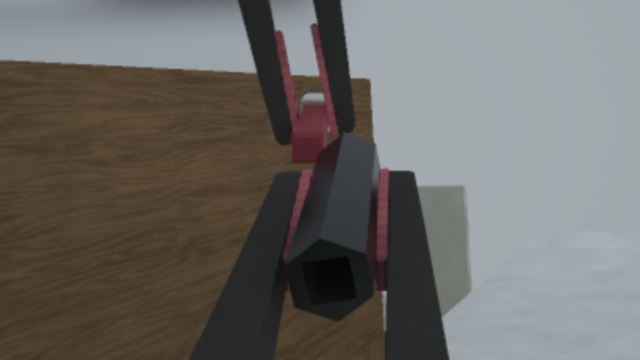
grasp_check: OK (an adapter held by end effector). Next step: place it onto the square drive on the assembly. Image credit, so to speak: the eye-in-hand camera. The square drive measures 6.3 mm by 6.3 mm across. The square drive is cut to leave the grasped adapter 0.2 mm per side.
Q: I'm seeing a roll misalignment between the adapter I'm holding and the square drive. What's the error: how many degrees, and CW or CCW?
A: 9.3° CCW

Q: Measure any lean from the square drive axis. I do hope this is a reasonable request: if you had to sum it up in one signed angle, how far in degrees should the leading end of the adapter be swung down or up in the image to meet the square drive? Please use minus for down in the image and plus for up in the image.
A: -9.1°

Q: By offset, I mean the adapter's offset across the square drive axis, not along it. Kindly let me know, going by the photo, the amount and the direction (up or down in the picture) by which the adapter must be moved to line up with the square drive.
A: Up, 2.7 mm

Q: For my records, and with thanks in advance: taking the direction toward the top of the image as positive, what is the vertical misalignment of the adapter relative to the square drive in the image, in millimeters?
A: -2.7 mm

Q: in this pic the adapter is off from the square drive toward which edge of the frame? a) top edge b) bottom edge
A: b

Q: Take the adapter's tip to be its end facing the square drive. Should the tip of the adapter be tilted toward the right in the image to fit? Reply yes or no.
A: no

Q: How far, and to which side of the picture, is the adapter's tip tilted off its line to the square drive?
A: 4.1° to the right

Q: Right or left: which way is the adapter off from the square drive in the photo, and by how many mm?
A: Right, 8.5 mm

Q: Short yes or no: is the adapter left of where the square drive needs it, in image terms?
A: No

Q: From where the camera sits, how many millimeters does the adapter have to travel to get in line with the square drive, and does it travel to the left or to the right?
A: 8.5 mm, to the left
